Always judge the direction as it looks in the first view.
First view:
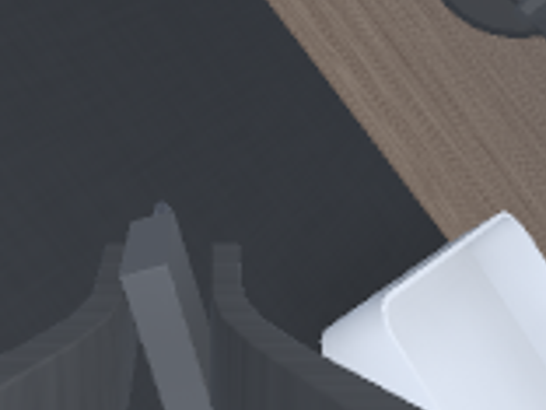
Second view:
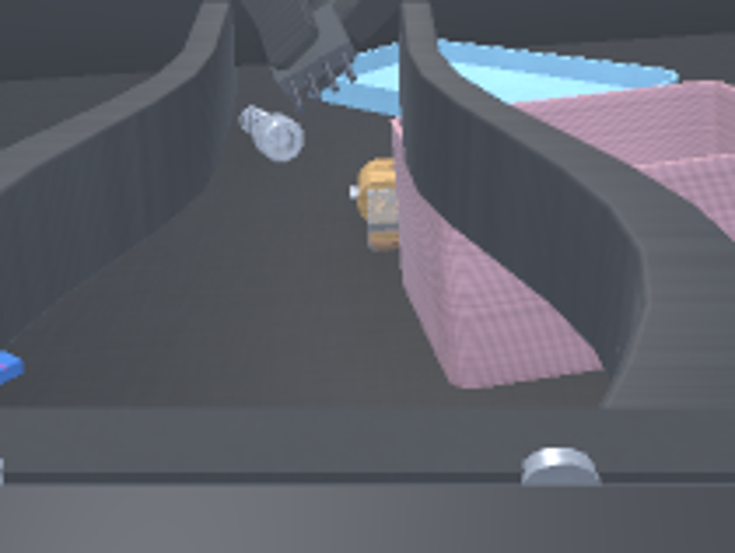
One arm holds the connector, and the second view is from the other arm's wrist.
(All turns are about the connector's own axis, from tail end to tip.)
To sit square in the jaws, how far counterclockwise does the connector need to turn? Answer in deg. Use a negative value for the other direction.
-16

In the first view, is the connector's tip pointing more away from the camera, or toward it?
Away
